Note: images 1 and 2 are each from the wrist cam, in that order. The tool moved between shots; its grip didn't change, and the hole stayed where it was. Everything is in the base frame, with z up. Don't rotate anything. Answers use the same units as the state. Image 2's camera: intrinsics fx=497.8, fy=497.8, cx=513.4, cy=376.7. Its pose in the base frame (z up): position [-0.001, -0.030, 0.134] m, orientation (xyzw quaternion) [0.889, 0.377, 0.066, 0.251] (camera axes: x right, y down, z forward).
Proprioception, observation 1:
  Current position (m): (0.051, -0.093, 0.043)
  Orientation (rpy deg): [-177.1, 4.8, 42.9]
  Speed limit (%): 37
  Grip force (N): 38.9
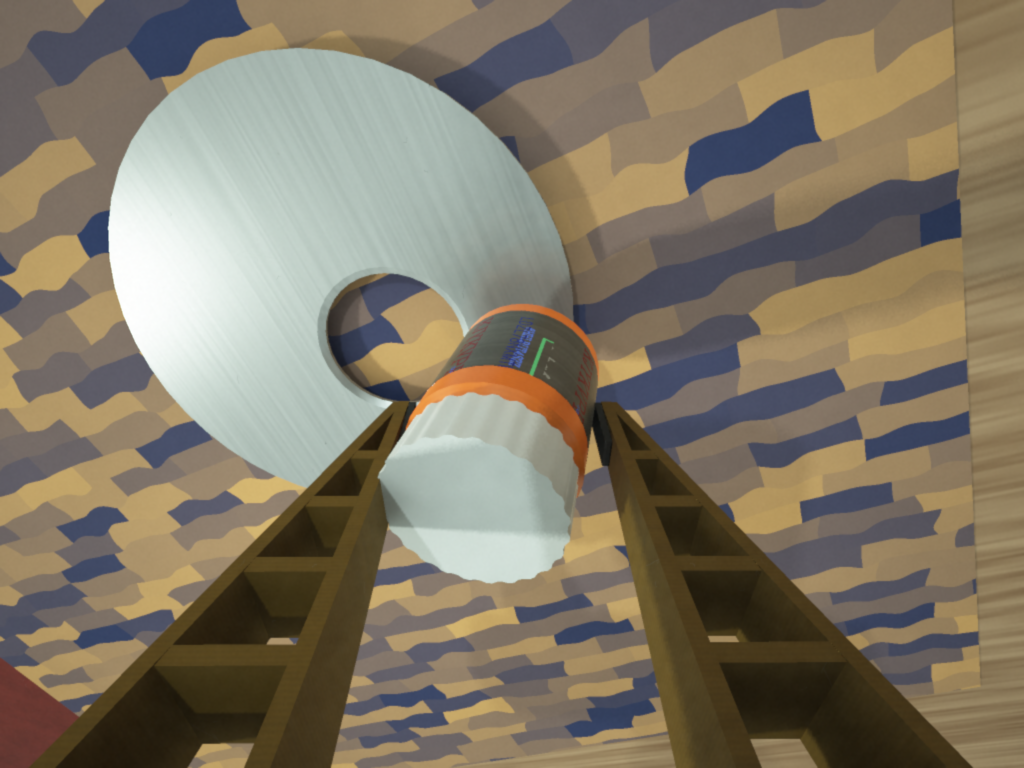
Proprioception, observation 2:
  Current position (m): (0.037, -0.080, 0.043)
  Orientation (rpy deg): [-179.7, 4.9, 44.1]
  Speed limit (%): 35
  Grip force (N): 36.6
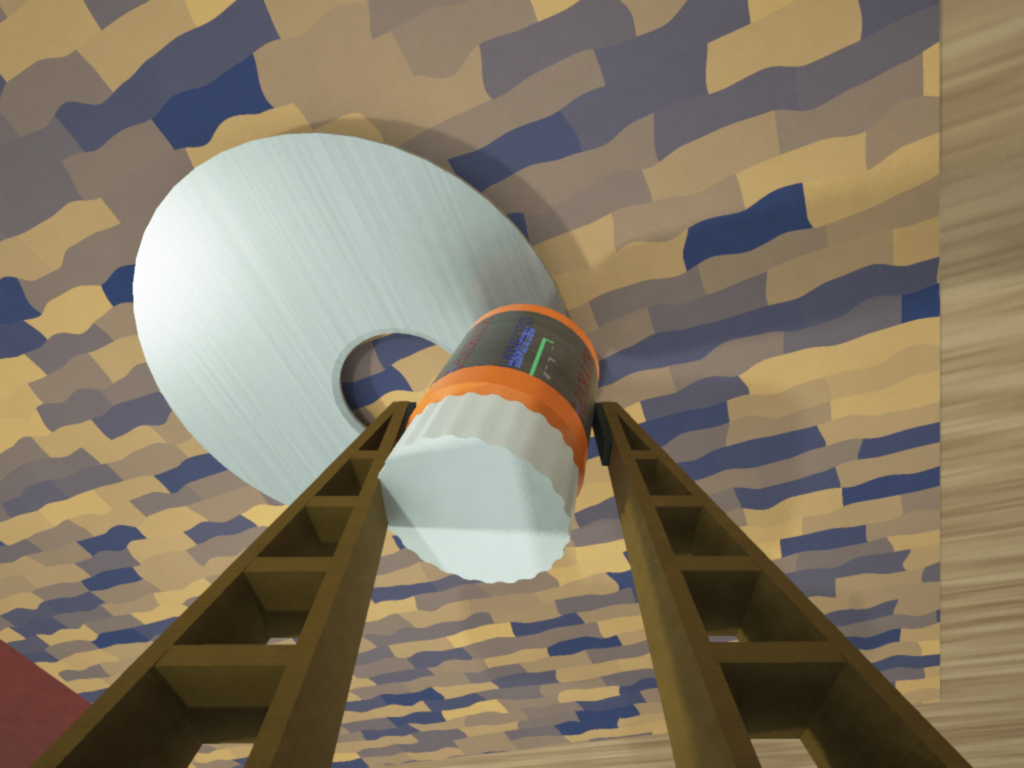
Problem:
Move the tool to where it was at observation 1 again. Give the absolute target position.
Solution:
(0.051, -0.093, 0.043)
